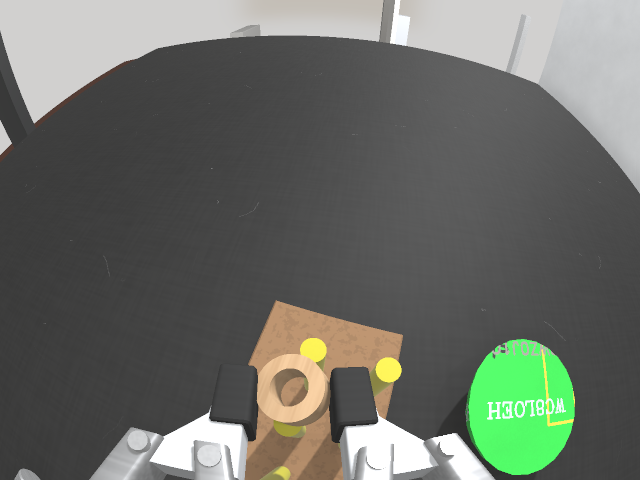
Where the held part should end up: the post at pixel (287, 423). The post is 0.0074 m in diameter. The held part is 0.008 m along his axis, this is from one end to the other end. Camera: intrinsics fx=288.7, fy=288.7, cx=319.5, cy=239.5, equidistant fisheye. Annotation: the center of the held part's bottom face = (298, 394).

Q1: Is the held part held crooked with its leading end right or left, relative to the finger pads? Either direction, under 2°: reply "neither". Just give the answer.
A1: Right

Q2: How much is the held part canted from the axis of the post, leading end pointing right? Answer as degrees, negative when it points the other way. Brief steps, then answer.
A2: Leading end at (298, 394)
10 mm back along its center line: (285, 385)
If it were straight, that would be at (296, 387)
The difference has a component of 11.3 px left
At about 4.45 px/mm, that's 11.3 / 4.45 = 2.5 mm
Its back end leans asin(2.5 / 10) = 14° that way, so its leading end points right
So: 14

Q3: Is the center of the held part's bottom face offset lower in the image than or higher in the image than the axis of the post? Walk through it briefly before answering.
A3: Leading end at (298, 394), post at (287, 423)
Gap along the axis ≈ 2.3 mm
Pushed straight on, it lands at (299, 395)
Its miss has a component of 27.6 px up in the image
Scale that way ≈ 3.63 px/mm
Offset = 27.6 / 3.63 = 7.6 mm
So: Higher

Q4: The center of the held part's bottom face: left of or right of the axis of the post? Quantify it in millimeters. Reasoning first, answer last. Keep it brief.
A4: Leading end at (298, 394), post at (287, 423)
Gap along the axis ≈ 2.3 mm
Pushed straight on, it lands at (299, 395)
Its miss has a component of 10.6 px right
Scale that way ≈ 3.86 px/mm
Offset = 10.6 / 3.86 = 2.7 mm
So: Right, 2.7 mm

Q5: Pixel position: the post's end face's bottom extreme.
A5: (287, 436)

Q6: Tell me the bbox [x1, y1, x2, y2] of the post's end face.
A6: [273, 409, 302, 436]

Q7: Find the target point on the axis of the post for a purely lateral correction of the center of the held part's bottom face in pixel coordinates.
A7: (287, 422)
